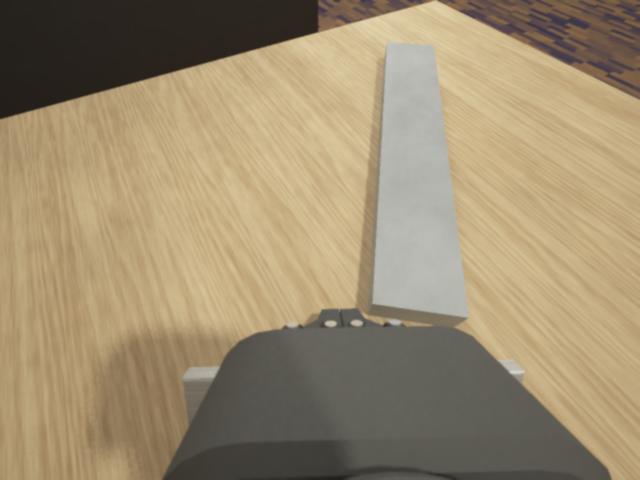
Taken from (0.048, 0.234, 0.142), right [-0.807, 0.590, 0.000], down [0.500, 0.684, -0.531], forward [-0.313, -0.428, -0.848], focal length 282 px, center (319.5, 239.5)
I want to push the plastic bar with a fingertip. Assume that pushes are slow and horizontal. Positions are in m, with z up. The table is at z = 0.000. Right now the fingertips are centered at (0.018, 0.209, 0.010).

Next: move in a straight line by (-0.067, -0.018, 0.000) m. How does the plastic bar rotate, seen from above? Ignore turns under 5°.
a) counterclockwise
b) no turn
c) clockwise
a

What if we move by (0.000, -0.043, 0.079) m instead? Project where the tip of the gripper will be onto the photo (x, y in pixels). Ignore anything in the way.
(265, 126)

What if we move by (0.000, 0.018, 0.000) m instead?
(364, 354)

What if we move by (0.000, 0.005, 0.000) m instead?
(346, 329)
